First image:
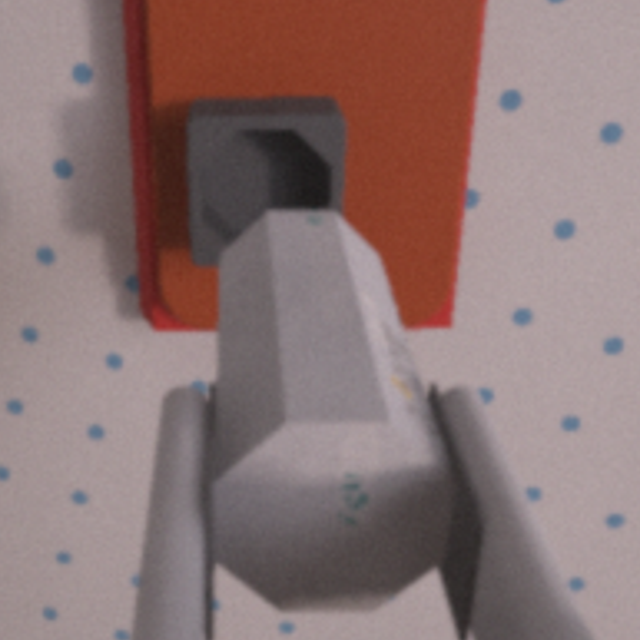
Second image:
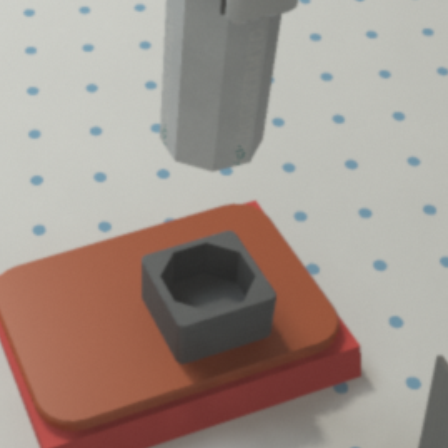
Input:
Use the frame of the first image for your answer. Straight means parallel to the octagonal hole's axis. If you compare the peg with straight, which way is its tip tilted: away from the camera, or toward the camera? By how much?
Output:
Toward the camera, 2 degrees
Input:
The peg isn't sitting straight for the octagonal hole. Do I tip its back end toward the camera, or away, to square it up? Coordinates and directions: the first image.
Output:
Toward
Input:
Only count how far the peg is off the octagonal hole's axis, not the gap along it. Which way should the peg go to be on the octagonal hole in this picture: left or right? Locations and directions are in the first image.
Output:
left
